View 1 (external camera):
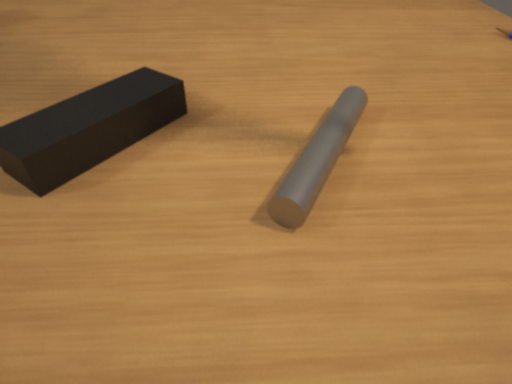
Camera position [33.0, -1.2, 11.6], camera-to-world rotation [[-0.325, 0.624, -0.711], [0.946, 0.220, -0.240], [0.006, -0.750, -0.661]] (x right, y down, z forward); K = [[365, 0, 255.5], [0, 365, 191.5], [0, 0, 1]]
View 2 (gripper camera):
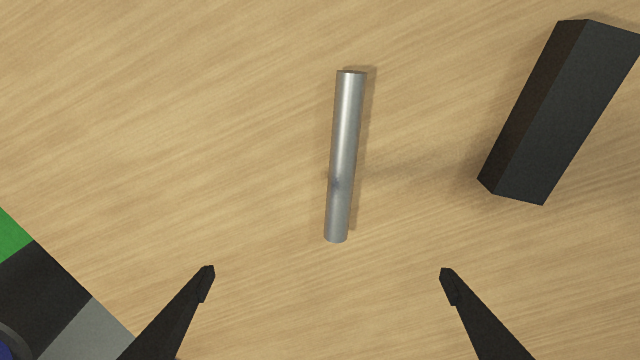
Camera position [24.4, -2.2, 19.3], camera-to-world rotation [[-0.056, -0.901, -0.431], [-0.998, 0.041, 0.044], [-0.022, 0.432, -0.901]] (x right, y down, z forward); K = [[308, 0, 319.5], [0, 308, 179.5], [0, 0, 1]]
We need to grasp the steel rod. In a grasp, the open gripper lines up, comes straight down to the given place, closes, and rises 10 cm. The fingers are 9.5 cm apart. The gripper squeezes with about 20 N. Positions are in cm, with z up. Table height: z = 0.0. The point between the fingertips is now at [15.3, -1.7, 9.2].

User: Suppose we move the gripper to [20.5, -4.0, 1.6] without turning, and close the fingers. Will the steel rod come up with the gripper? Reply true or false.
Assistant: false

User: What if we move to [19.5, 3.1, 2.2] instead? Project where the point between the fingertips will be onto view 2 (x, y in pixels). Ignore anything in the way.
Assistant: [239, 132]
